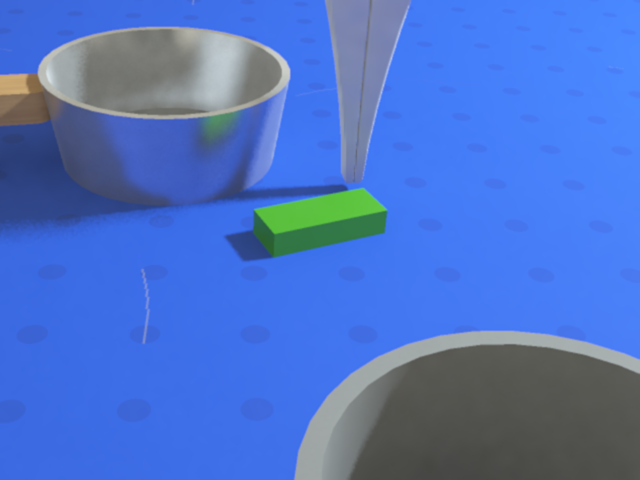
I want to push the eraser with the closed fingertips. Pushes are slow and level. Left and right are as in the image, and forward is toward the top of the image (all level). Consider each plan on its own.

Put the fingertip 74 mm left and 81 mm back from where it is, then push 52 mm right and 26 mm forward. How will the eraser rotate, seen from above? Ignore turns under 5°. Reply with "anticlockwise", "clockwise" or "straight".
anticlockwise

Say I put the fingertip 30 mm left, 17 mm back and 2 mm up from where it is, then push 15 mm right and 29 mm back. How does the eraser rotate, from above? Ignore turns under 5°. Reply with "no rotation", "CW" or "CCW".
CCW

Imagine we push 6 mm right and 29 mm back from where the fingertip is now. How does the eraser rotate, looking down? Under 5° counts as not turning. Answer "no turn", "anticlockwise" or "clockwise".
clockwise

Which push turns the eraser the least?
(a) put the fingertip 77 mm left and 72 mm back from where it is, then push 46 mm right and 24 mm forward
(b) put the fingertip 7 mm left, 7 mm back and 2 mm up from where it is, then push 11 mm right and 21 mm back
(a)

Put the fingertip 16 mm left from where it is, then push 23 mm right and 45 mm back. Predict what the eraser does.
It slides, and turns clockwise by about 50° (seen from above).

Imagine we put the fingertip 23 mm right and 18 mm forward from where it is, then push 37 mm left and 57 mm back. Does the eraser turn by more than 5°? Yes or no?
Yes

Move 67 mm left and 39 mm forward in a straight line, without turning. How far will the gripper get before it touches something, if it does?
About 27 mm

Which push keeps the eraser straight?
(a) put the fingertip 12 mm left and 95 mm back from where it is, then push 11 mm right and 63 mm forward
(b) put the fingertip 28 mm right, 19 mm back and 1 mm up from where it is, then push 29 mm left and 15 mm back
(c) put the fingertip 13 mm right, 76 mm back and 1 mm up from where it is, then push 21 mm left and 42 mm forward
(b)
